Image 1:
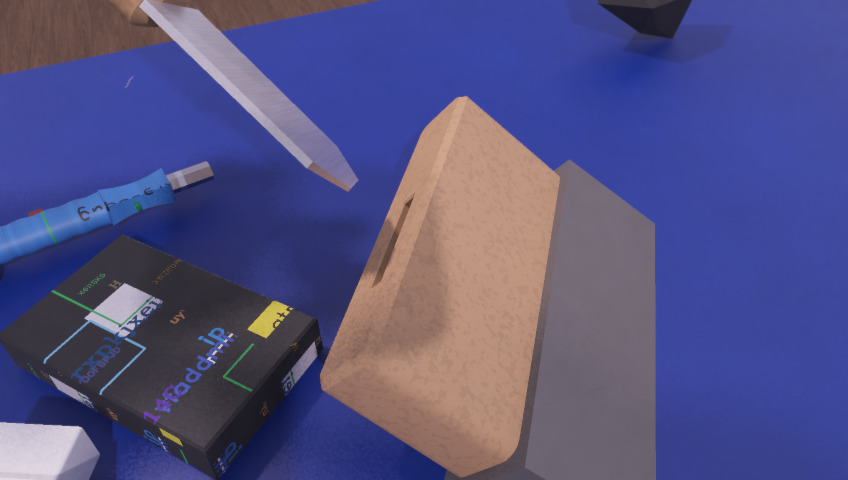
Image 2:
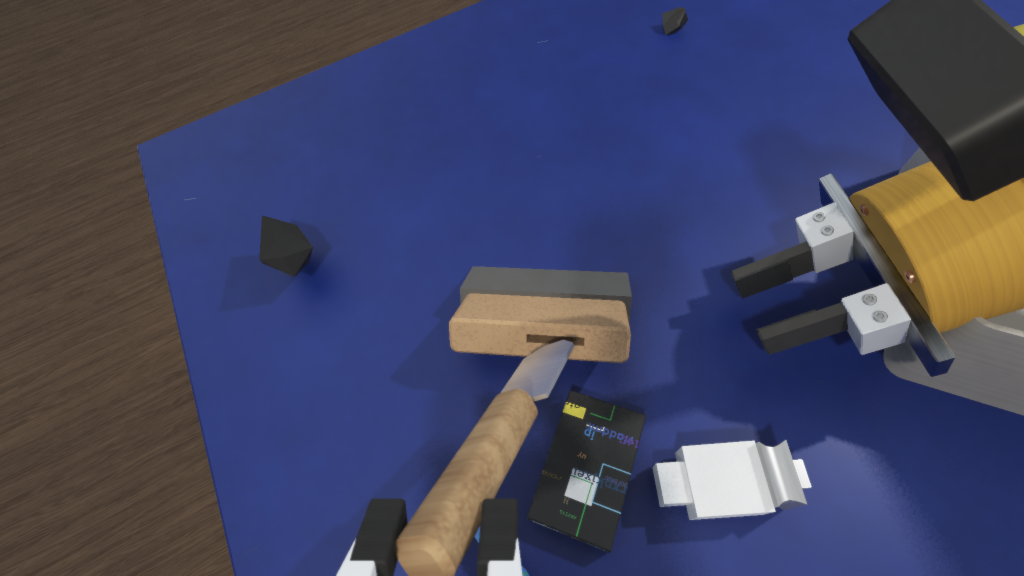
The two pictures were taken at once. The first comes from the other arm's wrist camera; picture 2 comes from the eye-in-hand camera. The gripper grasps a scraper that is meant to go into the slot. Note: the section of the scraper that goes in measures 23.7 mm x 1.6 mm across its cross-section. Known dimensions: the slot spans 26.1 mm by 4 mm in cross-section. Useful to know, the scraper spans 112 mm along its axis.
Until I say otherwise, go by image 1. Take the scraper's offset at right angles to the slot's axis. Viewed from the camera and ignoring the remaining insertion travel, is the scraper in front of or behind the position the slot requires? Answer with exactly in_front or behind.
in_front
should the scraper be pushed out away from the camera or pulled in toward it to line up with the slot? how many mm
pushed out away from the camera, 4 mm
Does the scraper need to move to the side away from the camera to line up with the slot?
Yes
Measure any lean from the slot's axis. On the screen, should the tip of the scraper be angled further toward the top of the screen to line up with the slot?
Yes
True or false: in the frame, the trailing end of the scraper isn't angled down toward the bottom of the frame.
True
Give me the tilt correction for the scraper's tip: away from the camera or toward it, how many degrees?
Away from the camera, 9°
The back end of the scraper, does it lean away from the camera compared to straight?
Yes
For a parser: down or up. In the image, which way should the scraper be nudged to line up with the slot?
down
